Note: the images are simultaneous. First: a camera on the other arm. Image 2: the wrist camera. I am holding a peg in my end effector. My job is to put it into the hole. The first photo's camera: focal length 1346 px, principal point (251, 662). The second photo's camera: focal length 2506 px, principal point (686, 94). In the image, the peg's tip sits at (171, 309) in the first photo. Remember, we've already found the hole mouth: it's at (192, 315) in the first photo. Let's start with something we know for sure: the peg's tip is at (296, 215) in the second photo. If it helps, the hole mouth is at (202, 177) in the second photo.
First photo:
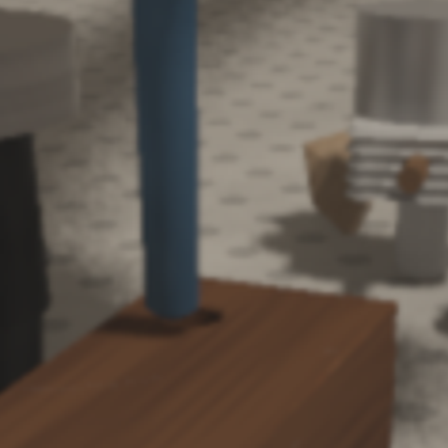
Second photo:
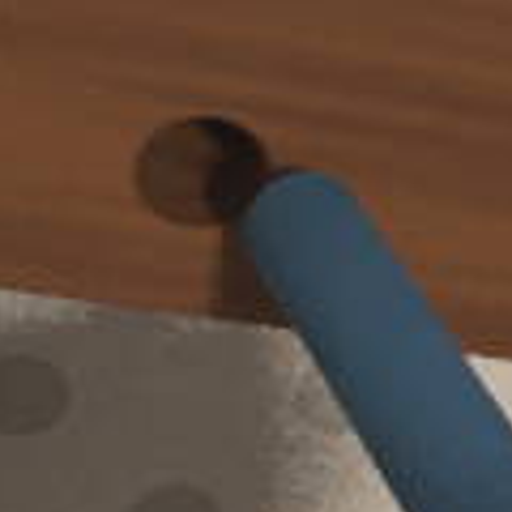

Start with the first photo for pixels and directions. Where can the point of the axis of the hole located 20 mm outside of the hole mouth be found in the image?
(185, 169)
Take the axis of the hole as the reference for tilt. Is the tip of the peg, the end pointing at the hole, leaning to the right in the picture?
No
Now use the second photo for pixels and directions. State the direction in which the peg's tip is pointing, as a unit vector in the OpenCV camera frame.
[-0.41, -0.40, 0.82]
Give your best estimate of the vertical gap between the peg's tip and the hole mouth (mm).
2.9 mm
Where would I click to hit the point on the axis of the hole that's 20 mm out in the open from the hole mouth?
(217, 355)
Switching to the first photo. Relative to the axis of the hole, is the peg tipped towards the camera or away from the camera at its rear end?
Towards
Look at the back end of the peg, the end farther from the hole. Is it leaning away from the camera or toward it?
Toward it
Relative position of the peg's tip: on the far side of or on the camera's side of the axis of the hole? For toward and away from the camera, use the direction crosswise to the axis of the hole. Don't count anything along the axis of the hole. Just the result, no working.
Camera's side
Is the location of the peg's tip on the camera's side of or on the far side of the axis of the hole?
Camera's side
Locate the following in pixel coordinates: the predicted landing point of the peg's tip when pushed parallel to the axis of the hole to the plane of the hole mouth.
(173, 330)
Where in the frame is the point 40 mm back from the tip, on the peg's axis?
(164, 5)
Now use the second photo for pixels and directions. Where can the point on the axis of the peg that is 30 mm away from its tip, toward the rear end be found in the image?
(451, 457)
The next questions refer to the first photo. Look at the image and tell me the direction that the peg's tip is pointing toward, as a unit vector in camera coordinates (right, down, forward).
[-0.02, 0.68, 0.74]
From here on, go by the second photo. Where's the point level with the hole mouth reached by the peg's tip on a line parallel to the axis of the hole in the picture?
(292, 192)
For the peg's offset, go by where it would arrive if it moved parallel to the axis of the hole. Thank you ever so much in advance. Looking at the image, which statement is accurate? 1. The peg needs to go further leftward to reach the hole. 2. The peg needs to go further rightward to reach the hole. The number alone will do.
1
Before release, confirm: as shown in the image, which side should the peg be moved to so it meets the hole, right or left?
Left
